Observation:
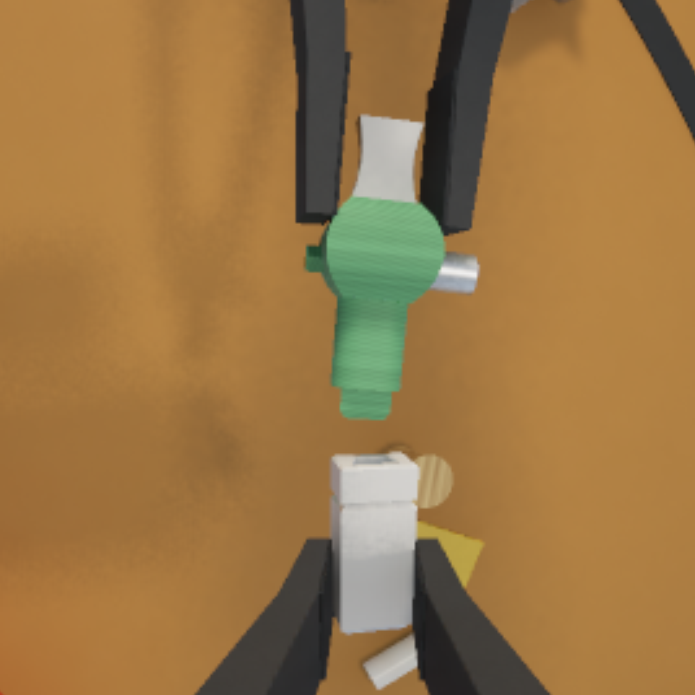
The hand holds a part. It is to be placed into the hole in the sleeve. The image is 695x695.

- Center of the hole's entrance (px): [373, 460]
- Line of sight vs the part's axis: 81°
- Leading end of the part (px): [362, 417]
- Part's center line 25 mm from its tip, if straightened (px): [364, 274]

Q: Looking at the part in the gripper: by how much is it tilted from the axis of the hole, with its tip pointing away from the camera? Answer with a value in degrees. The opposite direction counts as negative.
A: -3

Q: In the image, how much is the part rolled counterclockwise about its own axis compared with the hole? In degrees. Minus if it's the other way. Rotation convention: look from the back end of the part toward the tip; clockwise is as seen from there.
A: -6
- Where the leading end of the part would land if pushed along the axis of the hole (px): [362, 459]
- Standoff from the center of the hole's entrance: 0.8 cm
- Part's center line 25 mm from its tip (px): [375, 275]

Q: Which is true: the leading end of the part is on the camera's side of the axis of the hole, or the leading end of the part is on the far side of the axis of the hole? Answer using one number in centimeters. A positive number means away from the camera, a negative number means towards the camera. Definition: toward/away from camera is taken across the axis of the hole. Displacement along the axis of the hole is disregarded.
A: 0.0
